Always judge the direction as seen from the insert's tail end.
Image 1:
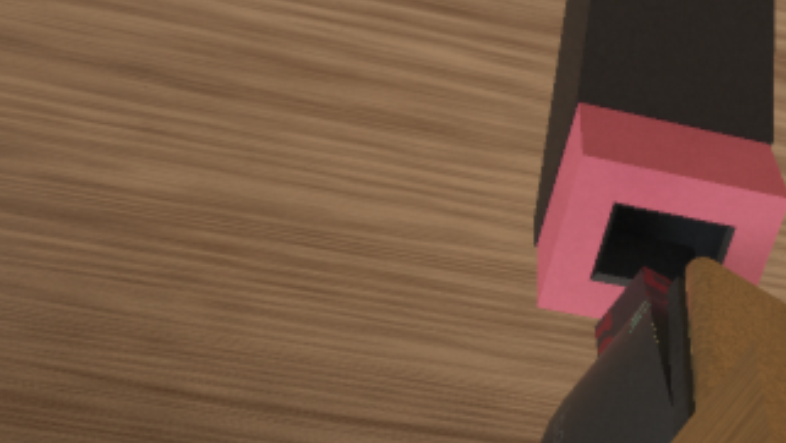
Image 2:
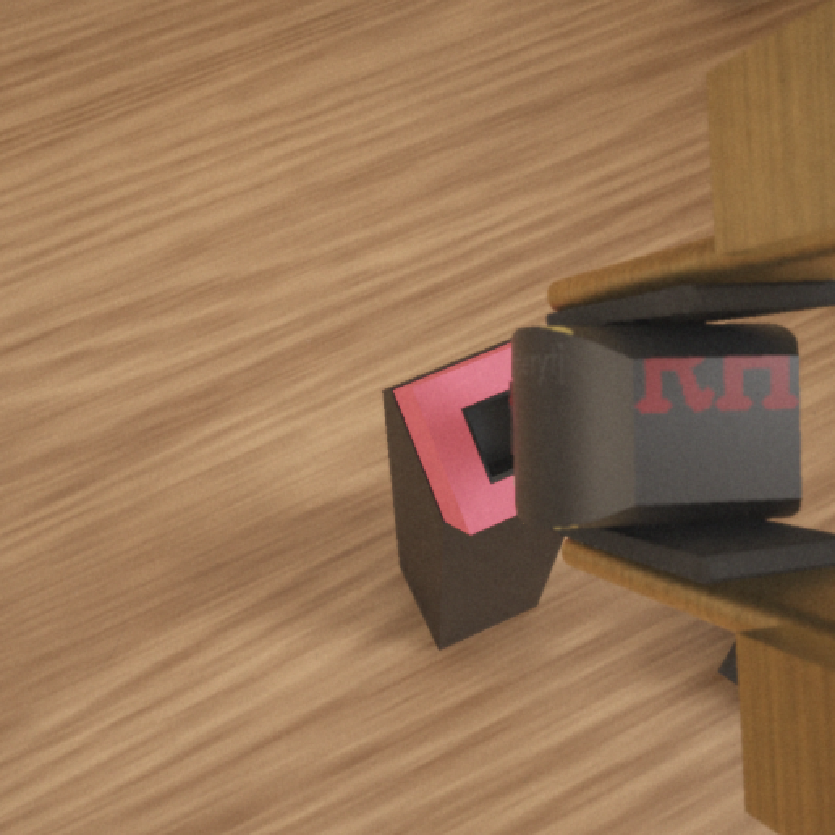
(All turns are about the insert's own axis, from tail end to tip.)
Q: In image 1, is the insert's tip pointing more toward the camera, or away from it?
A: Away
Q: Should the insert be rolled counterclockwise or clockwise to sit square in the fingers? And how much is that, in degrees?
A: 2 deg counterclockwise
